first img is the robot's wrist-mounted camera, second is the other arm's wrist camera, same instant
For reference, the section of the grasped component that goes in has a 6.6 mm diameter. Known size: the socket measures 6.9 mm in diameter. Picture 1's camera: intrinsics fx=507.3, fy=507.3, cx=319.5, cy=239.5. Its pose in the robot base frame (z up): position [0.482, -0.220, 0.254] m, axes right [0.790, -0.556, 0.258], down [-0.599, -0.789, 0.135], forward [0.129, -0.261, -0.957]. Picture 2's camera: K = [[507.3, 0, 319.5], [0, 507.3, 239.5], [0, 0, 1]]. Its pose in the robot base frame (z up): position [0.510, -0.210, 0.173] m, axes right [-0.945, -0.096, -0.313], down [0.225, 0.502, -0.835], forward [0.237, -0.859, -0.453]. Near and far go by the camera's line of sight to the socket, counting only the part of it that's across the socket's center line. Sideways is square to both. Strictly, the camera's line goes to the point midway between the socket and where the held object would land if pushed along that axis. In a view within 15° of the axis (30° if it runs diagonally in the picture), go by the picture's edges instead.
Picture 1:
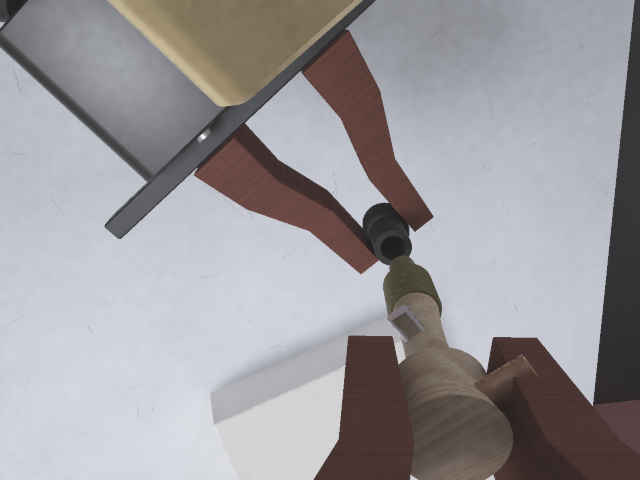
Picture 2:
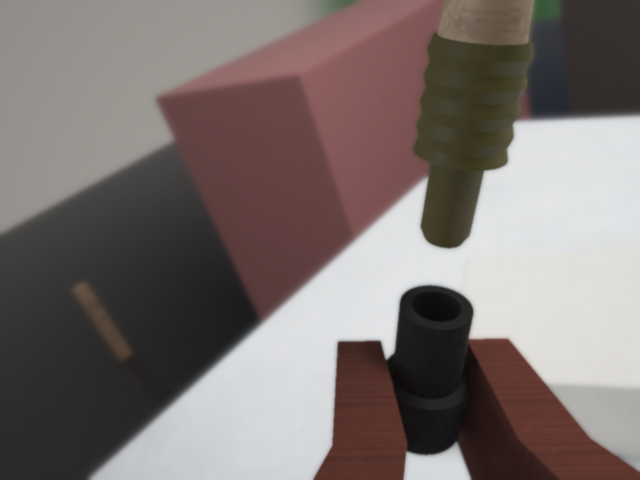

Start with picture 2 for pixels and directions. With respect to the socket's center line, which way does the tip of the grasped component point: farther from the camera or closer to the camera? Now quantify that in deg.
1° closer

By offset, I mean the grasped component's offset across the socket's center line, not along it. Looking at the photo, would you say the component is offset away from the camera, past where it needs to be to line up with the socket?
Yes

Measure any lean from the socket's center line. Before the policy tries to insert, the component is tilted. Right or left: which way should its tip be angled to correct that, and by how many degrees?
Right, 2 degrees

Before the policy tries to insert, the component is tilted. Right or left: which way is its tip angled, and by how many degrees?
Left, 2 degrees
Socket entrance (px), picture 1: (393, 248)
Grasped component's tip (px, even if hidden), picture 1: (401, 265)
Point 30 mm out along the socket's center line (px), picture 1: (411, 294)
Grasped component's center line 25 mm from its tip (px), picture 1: (415, 313)
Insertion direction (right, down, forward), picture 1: [0.01, -0.32, 0.95]
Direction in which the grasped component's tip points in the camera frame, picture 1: [0.04, -0.35, 0.94]
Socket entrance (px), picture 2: (436, 305)
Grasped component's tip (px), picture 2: (443, 238)
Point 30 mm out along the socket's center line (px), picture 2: (469, 89)
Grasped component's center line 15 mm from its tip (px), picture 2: (464, 128)
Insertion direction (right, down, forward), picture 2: [0.00, 0.86, 0.51]
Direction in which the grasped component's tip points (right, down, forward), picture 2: [-0.04, 0.86, 0.50]
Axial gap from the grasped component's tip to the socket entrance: 10.0 mm
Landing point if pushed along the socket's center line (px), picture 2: (434, 299)
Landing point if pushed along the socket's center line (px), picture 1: (396, 251)

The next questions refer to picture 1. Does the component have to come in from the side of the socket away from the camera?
Yes
